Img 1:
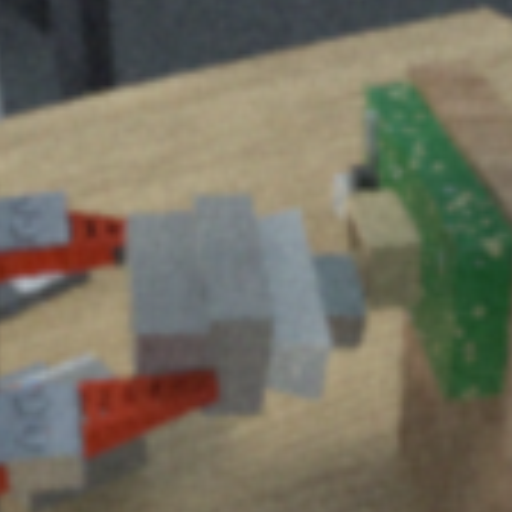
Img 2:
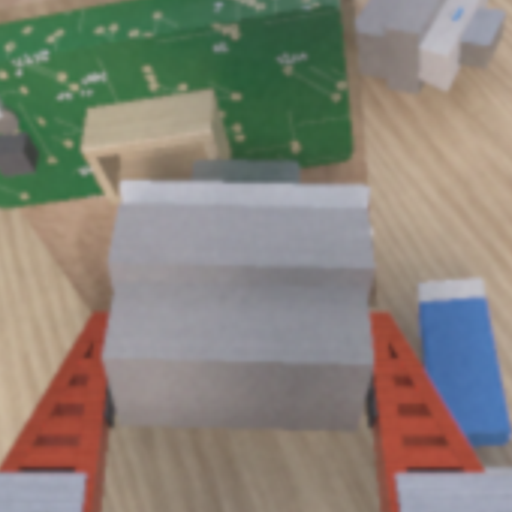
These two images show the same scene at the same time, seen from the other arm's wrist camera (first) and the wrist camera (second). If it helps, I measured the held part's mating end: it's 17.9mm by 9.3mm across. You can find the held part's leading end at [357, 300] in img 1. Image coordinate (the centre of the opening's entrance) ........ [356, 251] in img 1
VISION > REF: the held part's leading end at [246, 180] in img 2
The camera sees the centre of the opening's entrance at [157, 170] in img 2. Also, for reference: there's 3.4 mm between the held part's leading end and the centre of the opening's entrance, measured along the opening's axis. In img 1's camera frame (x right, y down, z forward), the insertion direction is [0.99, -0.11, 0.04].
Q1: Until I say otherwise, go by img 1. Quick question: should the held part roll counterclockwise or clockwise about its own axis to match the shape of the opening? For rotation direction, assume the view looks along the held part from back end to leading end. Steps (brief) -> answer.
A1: Across its leading end, its midline runs from [353, 317] to [360, 283]
Matched to the opening, that would run from [354, 319] to [359, 281]
So it's rolled about 11° clockwise
Answer: counterclockwise
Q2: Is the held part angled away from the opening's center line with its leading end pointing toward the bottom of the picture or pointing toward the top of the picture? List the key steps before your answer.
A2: Leading end at [357, 300]
30 mm back along its center line: [205, 302]
If it were straight, that would be at [205, 317]
The difference has a component of 14.4 px toward the top of the picture
At about 5.18 px/mm, that's 14.4 / 5.18 = 2.8 mm
Its back end leans asin(2.8 / 30) = 5° that way, so its leading end points toward the bottom of the picture
Answer: down
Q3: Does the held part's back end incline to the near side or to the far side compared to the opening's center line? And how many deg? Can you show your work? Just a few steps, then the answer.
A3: If it were straight, the held part would be seen about 80° from end-on
It's seen about 77° from end-on
Its back end leans 80 - 77 = 3° to the near side, so its leading end points to the far side
Answer: near side, 3°
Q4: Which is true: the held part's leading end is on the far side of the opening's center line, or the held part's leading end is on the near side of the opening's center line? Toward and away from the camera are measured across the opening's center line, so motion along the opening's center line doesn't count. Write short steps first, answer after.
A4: Img 1: leading end at [357, 300], opening at [356, 251]
Img 2: leading end at [246, 180], opening at [157, 170]
Let g be the gap along the axis, d the offset away from img 1's camera, and s the offset downward in img 1
s ≈ 9.9 mm
In img 1 it looks 1.0 mm out along the axis: 0.98 g + 0.19 d = 1.0
In img 2 it looks 15.5 mm across the axis (right is positive): -0.62 d + 0.78 s = 15.5
Solving: g = 3.5 mm, d = -12.5 mm
Answer: near side
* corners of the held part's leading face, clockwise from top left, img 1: [352, 255], [368, 313], [361, 347], [346, 288]
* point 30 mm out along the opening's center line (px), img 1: [212, 266]
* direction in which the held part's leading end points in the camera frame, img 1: [1.00, -0.02, 0.09]
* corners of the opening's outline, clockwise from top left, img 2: [95, 157], [202, 141], [216, 183], [116, 197]
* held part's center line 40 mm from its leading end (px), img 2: [238, 370]
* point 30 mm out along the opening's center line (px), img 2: [145, 311]
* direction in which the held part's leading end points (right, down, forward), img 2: [0.03, -0.78, 0.63]
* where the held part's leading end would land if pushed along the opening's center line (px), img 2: [246, 165]
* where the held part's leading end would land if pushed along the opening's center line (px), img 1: [373, 298]
